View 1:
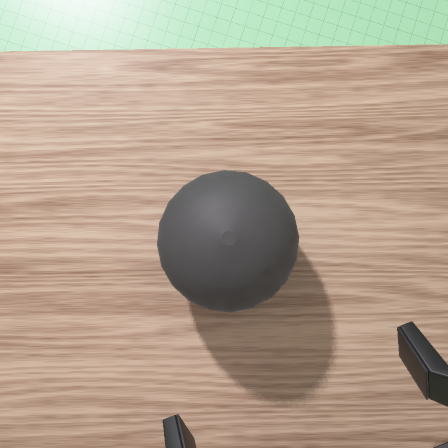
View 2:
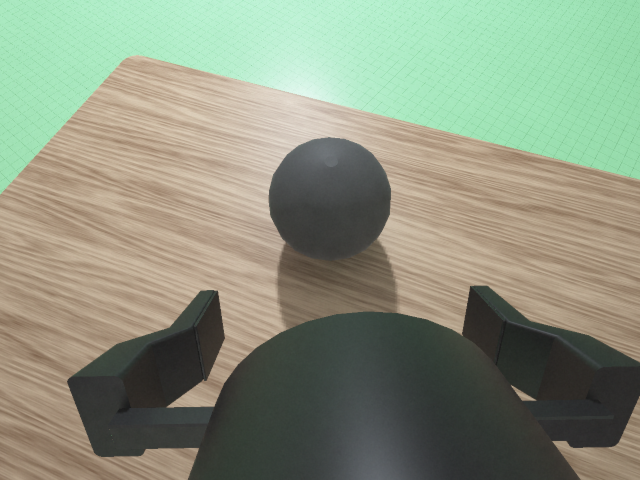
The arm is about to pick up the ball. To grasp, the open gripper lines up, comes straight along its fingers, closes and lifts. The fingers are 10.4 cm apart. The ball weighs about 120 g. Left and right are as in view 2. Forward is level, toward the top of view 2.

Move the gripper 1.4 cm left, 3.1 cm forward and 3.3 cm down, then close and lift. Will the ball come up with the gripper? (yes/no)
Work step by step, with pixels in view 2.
Open fingertips: (220, 270) and (404, 267)
Their height above the table: 2.9 cm
Way in: clear.
The fingers overlap it by 0.5 cm from their tips.
They only catch its edge, so the first finger pushes it aside.
Answer: no

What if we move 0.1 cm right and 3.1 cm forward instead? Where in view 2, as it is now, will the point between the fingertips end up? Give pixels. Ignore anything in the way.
(343, 245)

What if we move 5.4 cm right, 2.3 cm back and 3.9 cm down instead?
(446, 373)

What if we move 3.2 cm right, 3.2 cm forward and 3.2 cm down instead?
(394, 267)

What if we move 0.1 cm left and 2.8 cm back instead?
(343, 386)
